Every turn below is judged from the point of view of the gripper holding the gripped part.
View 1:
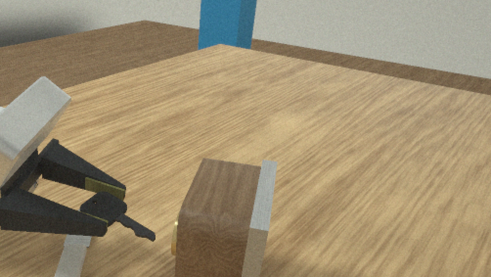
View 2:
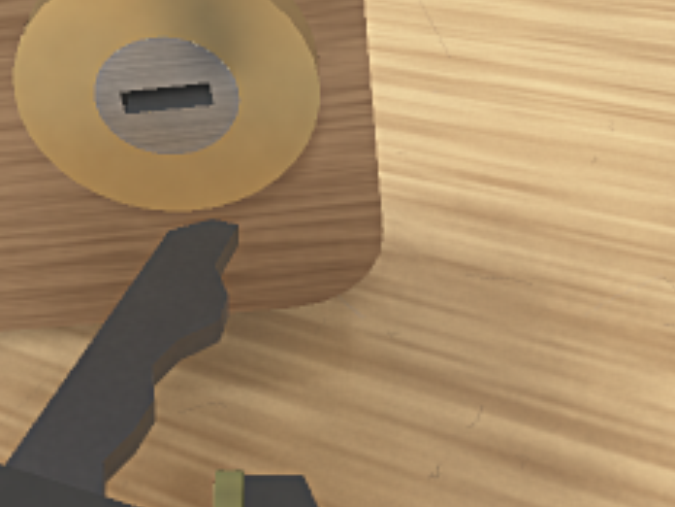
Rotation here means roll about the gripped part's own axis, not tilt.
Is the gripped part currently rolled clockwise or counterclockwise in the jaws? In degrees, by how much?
0°
